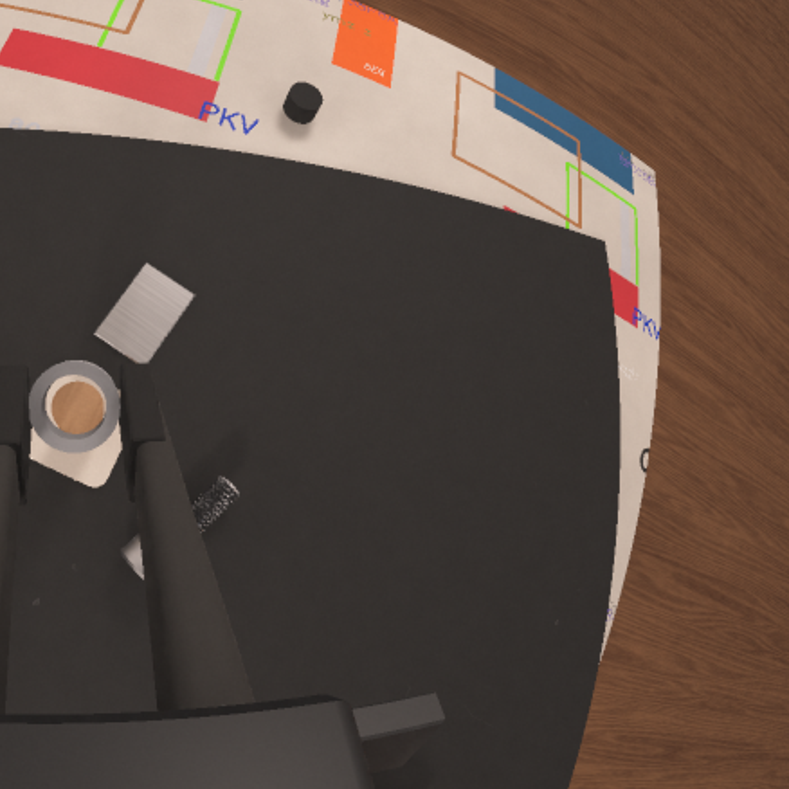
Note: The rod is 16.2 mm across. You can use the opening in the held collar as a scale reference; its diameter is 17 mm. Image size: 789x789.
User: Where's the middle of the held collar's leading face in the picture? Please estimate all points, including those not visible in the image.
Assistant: [76, 403]
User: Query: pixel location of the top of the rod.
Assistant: [77, 407]
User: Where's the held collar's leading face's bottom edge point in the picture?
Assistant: [76, 446]
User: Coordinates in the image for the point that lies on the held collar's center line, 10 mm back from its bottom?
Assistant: [74, 407]
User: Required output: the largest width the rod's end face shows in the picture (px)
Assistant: 53 px
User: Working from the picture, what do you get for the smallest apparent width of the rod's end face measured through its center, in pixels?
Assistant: 52 px
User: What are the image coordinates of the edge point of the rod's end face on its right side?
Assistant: [103, 407]
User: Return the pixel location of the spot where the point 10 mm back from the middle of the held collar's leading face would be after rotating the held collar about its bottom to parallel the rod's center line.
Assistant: [75, 398]
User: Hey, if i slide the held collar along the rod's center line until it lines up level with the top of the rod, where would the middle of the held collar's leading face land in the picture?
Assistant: [77, 411]
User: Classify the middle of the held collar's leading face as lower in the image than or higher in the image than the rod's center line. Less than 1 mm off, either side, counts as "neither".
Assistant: lower
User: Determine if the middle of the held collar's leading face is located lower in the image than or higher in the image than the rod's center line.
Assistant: lower
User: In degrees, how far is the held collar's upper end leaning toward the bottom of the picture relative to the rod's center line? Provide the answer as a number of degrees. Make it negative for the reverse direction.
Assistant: 14
